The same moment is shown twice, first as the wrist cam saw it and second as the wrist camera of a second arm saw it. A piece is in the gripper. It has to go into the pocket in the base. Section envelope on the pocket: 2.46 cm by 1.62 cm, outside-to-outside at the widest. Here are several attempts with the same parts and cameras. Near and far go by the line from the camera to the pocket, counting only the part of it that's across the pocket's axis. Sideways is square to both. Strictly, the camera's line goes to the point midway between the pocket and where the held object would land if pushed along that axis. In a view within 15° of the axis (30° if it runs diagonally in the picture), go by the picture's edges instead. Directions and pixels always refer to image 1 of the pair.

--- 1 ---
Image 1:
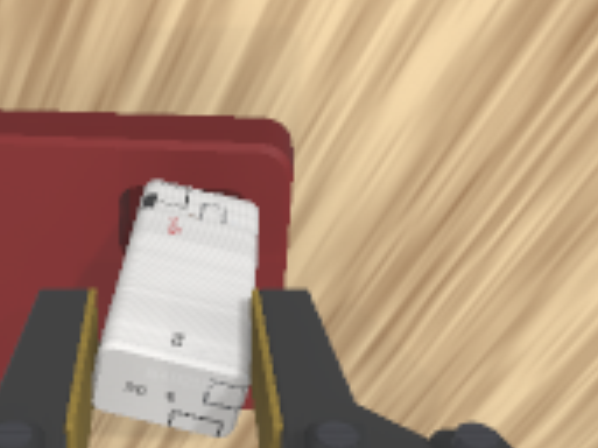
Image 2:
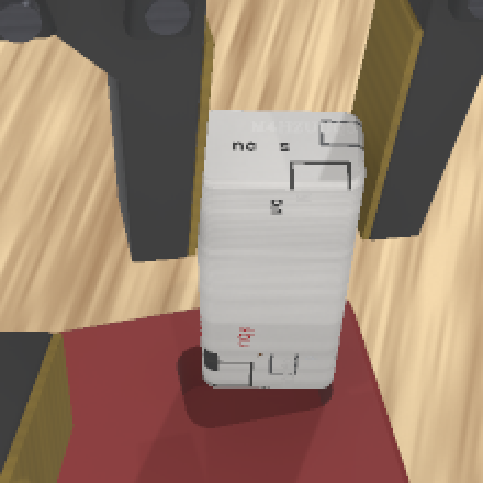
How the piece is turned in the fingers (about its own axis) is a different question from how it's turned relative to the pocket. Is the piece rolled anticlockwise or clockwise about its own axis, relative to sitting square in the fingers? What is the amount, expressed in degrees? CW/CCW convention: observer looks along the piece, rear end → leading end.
12.1° clockwise
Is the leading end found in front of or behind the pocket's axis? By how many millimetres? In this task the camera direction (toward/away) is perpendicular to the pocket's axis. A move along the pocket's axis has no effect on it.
2.9 mm in front
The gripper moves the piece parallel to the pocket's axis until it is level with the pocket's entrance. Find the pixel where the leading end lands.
(197, 216)
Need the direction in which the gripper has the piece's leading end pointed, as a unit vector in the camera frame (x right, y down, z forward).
[0.12, -0.59, 0.80]

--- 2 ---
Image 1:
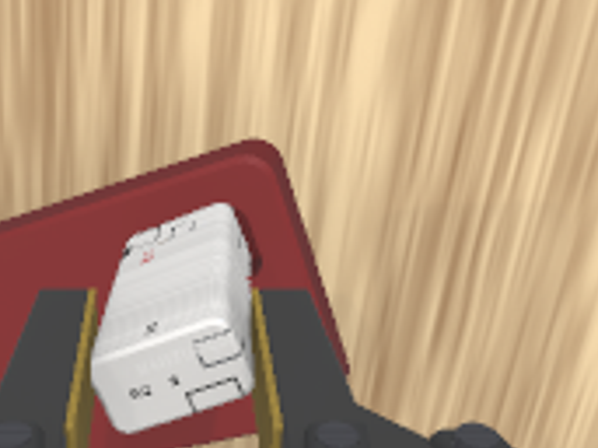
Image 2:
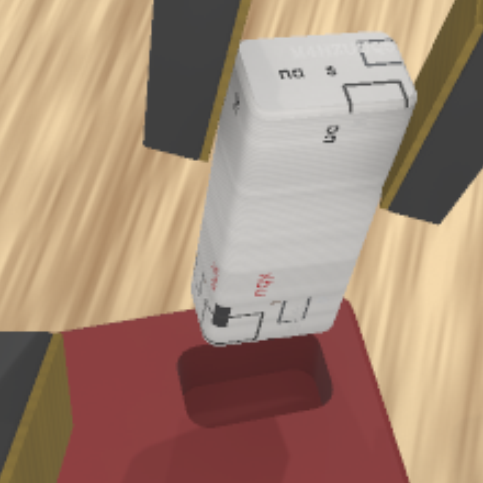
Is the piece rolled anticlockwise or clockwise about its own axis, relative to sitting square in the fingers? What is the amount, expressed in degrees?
22.9° anticlockwise
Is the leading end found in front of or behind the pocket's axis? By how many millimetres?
5.3 mm in front
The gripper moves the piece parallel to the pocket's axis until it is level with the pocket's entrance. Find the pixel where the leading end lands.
(198, 228)
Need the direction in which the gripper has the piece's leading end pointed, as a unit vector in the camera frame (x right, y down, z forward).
[0.08, -0.45, 0.89]

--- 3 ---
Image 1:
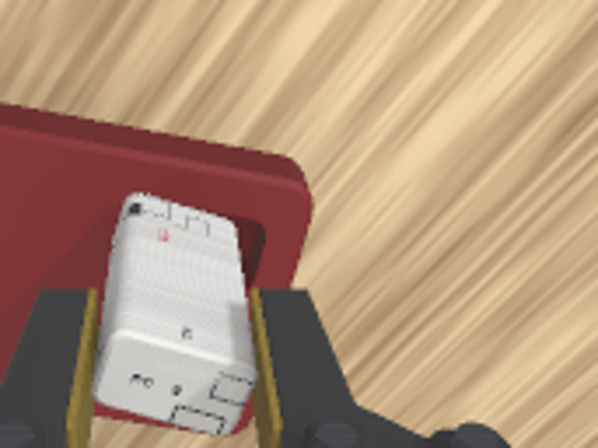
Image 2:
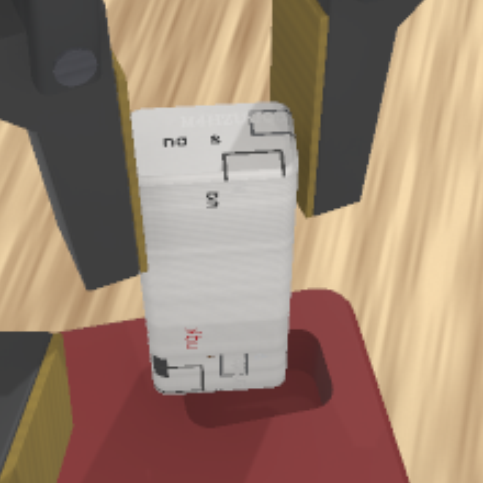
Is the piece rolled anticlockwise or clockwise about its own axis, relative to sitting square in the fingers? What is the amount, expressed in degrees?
18.5° clockwise
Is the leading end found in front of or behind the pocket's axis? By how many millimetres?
4.2 mm in front
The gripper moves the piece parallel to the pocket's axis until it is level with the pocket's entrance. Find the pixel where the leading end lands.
(173, 230)
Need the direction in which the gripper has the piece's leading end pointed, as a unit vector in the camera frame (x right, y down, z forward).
[0.02, -0.52, 0.85]

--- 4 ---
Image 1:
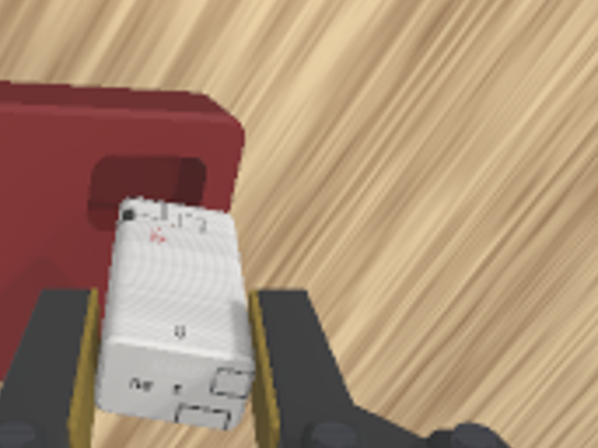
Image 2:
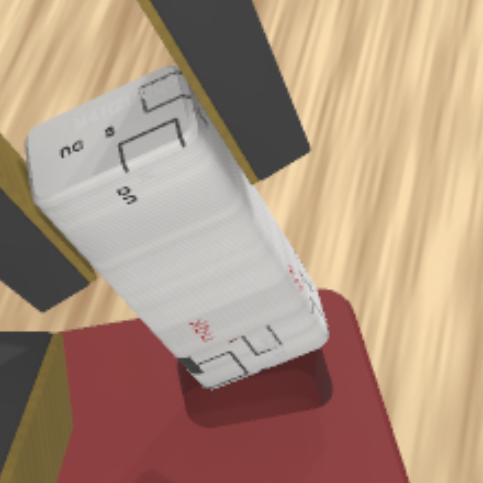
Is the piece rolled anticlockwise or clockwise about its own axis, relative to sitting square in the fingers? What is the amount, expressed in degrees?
10.5° clockwise
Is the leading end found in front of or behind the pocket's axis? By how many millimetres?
1.5 mm behind
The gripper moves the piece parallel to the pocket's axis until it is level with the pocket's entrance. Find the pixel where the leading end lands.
(146, 202)
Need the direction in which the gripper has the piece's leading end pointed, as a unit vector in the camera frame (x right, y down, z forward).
[0.02, -0.52, 0.85]
